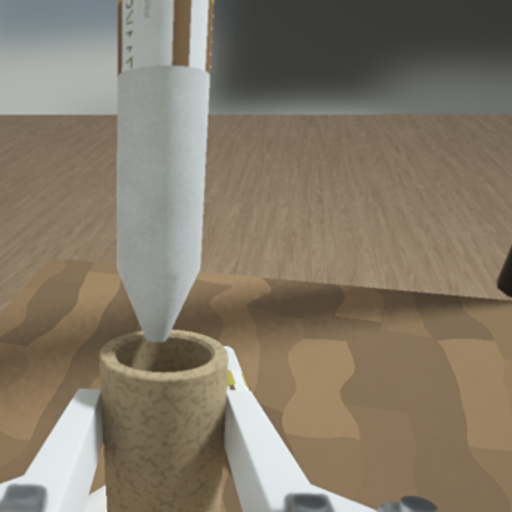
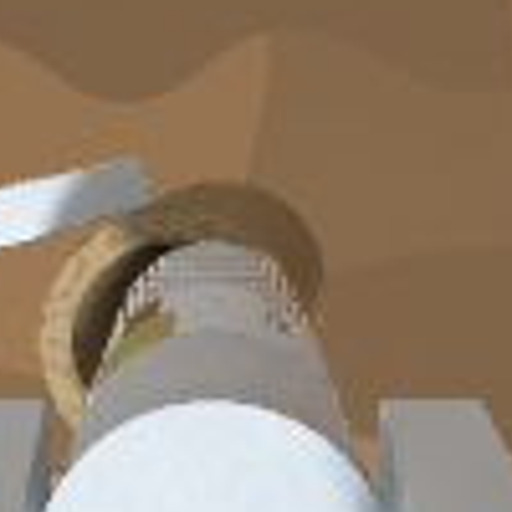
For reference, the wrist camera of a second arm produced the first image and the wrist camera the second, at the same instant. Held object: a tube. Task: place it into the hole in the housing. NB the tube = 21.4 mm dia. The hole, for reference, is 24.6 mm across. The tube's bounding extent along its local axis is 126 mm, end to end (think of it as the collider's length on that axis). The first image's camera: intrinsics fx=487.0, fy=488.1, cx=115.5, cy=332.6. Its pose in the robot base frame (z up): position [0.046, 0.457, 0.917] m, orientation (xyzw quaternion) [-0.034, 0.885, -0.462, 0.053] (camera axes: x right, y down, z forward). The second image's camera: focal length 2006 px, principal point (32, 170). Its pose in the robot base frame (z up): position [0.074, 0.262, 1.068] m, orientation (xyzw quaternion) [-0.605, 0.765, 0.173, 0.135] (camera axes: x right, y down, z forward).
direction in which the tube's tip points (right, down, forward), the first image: [0.00, 0.97, 0.26]
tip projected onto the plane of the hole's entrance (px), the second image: (212, 316)
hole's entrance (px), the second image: (169, 342)
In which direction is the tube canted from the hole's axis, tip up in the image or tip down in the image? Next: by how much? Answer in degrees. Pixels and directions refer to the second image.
up, 0.1°
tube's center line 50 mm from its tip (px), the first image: (161, 138)
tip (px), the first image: (156, 339)
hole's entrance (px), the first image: (163, 350)
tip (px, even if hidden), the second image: (211, 317)
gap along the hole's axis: 0.8 mm
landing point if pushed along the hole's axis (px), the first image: (156, 342)
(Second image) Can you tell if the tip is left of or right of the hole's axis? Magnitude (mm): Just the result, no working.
right, 5.2 mm
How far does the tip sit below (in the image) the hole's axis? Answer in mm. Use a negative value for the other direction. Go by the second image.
-3.3
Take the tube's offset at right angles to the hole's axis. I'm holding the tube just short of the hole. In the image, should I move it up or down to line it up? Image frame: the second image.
down
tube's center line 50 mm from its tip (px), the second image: (212, 380)
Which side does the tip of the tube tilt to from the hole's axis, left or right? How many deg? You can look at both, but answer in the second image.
left, 5.7°
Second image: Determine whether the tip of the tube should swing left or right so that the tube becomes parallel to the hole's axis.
right
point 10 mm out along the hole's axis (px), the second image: (159, 353)
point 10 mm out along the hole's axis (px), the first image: (163, 313)
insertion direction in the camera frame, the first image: [0.03, 0.94, 0.35]
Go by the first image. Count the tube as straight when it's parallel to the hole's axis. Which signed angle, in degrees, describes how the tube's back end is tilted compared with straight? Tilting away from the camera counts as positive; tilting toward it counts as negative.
+5.4°
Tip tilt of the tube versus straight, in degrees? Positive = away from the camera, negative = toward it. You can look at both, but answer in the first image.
-5.4°
